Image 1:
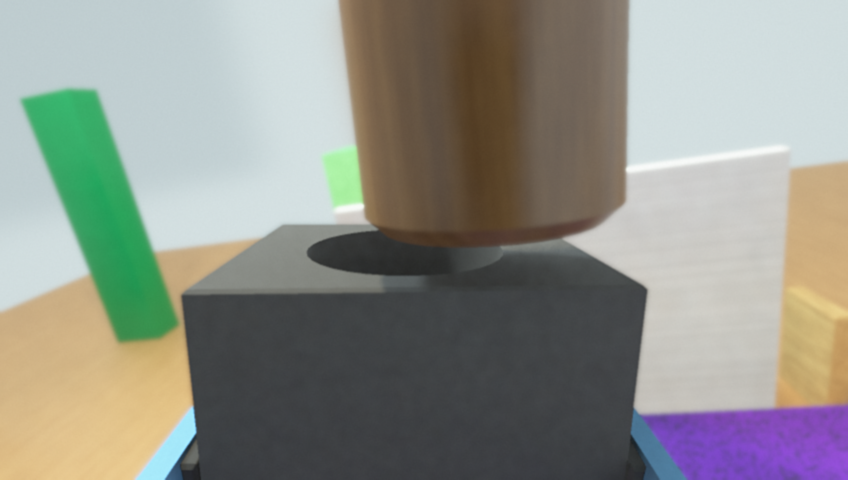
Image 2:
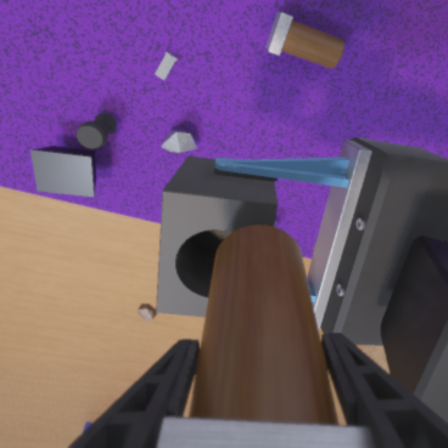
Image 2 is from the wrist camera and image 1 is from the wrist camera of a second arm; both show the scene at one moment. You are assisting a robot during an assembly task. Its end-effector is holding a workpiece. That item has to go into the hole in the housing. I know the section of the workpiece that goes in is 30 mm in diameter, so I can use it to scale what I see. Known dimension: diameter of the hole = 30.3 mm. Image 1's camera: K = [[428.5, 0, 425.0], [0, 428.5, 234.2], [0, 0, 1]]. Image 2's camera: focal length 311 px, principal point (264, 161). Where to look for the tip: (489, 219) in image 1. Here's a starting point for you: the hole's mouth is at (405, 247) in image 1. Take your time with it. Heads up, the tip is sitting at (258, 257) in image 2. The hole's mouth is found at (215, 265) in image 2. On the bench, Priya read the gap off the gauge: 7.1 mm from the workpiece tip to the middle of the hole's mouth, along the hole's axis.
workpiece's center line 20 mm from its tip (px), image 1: (480, 42)
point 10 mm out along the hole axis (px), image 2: (212, 282)
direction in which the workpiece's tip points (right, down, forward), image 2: [-0.03, -0.38, 0.92]
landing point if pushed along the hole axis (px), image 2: (258, 246)
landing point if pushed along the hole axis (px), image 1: (487, 275)

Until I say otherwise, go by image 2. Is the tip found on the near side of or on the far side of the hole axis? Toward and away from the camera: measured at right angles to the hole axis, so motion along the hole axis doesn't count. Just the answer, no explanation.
near side

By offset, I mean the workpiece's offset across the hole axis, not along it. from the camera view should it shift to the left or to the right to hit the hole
to the left

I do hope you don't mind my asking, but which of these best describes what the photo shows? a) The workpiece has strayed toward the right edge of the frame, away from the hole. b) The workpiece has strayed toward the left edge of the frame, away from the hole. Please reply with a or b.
a

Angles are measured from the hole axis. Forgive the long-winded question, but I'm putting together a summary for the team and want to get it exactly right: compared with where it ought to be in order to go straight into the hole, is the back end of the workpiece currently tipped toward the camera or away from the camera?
Away

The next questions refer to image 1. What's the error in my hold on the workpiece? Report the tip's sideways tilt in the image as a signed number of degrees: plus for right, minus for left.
6°

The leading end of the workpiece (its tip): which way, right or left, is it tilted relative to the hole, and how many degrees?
Right, 6°
